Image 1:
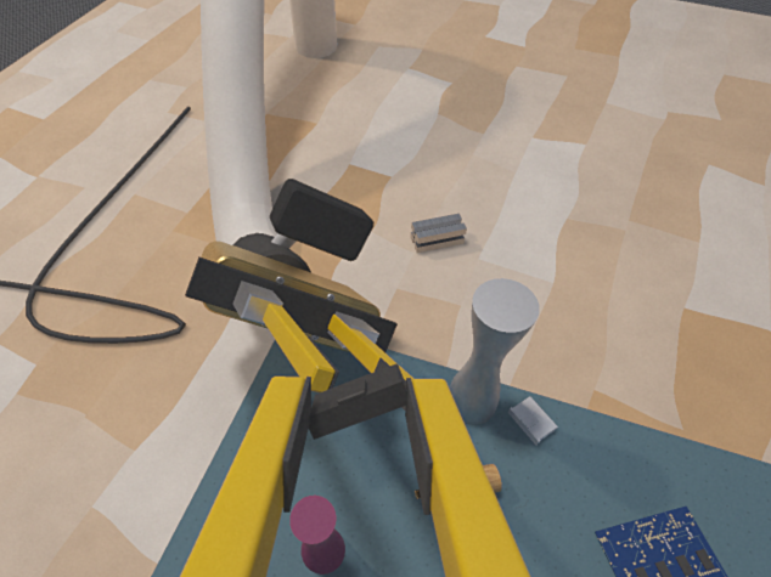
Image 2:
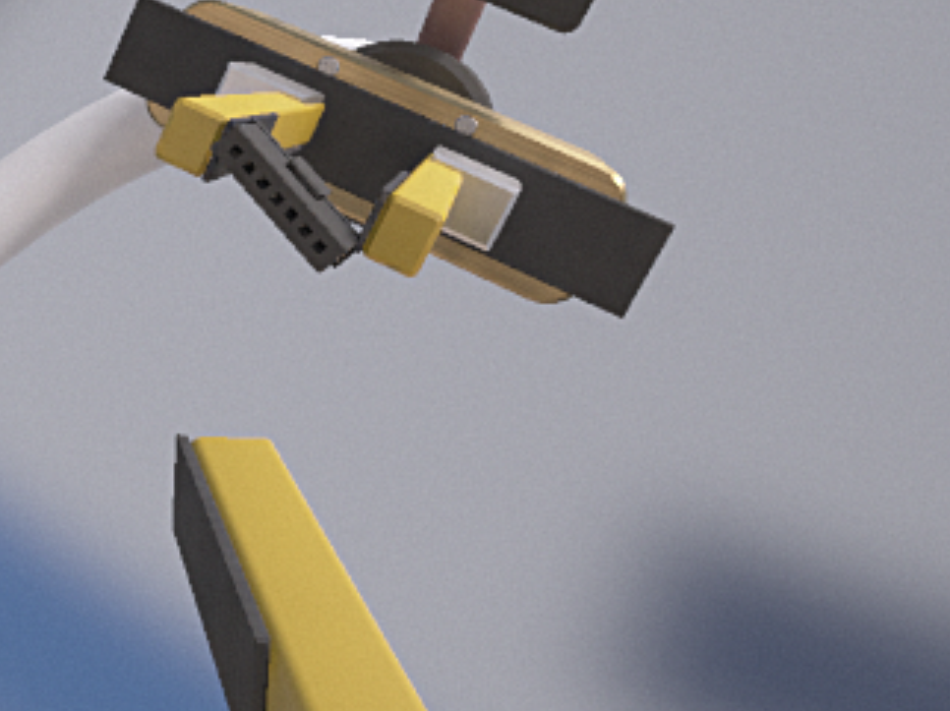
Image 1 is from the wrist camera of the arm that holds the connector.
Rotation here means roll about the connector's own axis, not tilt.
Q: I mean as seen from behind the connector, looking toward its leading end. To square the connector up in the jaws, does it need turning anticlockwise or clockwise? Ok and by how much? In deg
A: clockwise, 23 degrees
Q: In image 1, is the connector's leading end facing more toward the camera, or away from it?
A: away
